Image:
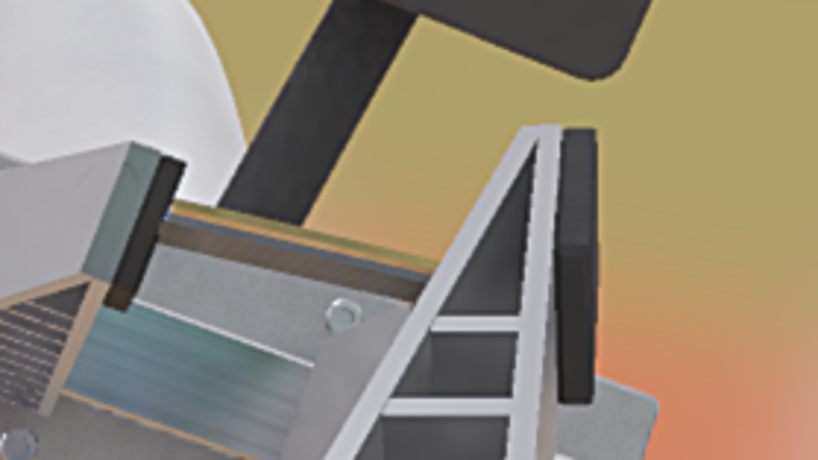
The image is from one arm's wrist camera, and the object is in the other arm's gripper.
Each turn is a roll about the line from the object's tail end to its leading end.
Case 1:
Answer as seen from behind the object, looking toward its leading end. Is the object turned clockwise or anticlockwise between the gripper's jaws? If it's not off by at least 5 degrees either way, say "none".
Clockwise
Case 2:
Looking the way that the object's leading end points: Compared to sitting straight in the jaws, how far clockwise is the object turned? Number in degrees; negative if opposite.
7
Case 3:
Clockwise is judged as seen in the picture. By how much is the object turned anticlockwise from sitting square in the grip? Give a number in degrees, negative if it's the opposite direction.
7
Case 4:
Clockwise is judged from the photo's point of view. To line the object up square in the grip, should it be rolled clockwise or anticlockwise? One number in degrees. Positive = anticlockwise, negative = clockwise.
-7
